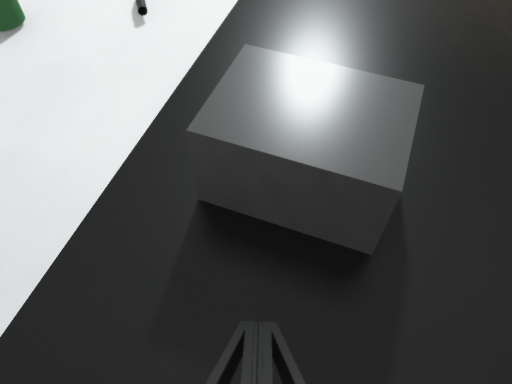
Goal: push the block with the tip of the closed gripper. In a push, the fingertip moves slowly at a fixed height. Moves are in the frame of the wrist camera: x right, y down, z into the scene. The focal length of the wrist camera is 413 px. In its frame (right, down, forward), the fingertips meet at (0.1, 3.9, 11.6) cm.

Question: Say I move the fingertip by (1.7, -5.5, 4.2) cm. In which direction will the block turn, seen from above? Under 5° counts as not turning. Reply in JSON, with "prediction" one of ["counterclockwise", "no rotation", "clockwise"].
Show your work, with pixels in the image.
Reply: The push goes from (258, 332) to (301, 151).
In the image, it goes mostly up.
The center of mass is at (305, 145). Projected to the push's height, it's at (309, 118).
The push's line passes through the center of mass.
Pushing up, through the center of mass, slides it with almost no turn.
Answer: {"prediction": "no rotation"}

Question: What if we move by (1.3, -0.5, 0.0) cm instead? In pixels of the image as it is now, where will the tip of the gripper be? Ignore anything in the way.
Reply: (305, 316)

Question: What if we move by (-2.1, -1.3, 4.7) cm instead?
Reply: (203, 259)

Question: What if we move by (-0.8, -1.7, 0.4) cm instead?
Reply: (230, 269)

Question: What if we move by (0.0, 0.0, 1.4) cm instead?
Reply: (257, 317)

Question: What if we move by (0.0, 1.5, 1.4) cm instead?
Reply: (257, 365)

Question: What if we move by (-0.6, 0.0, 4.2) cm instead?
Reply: (243, 295)

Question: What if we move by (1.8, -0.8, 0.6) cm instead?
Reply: (319, 298)
